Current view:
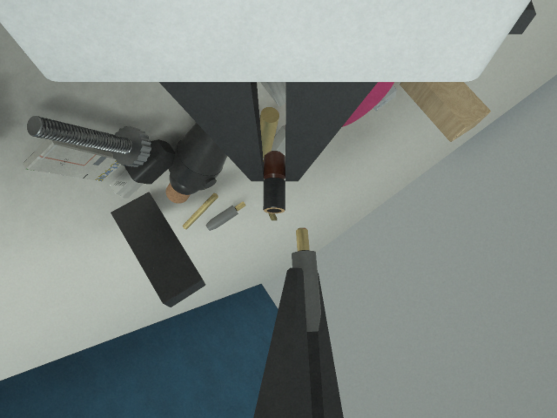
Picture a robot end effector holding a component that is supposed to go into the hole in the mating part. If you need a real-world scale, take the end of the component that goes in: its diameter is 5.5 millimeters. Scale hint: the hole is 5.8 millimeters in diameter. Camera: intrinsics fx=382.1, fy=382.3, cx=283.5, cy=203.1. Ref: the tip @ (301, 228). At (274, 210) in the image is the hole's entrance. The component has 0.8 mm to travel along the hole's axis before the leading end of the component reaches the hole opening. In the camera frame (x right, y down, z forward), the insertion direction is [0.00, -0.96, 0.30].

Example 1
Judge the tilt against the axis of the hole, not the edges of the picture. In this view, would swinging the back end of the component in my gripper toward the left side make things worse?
No

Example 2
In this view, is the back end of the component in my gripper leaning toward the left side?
No

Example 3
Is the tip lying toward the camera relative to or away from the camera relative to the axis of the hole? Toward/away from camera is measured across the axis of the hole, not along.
Away

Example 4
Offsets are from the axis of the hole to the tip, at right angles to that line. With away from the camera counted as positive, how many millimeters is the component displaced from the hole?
26.4 mm

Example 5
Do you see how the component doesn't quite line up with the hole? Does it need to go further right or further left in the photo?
It needs to go further left.

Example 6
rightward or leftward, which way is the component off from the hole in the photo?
rightward

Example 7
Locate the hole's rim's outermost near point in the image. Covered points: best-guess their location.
(273, 208)

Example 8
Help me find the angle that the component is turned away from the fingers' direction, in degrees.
6.7

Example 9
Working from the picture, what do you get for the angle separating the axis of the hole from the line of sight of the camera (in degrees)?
73.9

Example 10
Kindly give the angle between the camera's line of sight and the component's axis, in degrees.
76.3

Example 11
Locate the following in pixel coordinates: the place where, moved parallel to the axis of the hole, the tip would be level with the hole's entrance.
(301, 227)

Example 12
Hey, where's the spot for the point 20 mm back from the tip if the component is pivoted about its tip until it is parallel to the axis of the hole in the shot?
(302, 273)

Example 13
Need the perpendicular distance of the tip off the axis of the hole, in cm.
2.87
